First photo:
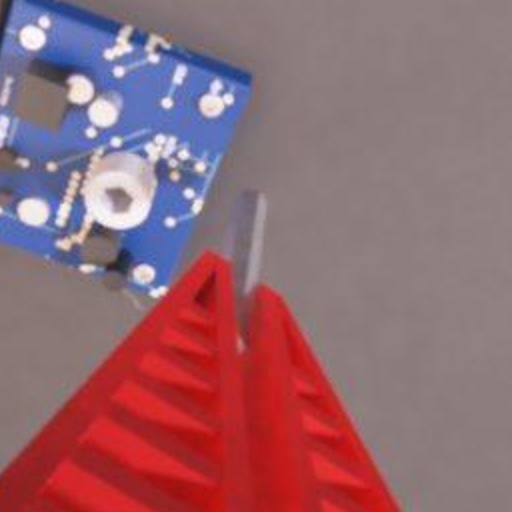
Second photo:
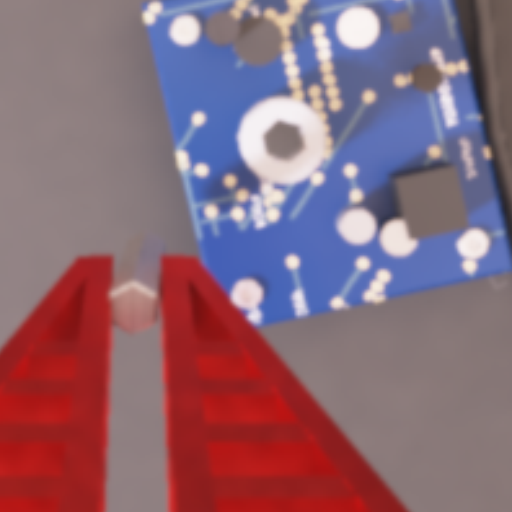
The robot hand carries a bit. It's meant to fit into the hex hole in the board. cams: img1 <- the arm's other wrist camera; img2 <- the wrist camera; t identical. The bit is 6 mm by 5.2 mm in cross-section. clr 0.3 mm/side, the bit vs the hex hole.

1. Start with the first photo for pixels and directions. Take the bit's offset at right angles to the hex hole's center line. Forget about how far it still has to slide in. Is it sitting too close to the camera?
Yes

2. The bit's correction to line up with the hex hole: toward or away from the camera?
Away

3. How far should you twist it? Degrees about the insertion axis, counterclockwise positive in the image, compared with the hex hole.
+14

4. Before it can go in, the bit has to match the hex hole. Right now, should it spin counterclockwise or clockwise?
counterclockwise

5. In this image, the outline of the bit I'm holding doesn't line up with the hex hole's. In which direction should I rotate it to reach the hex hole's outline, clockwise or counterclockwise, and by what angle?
Counterclockwise, 14°.

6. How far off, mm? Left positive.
-23.9 mm

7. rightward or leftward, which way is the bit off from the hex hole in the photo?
rightward
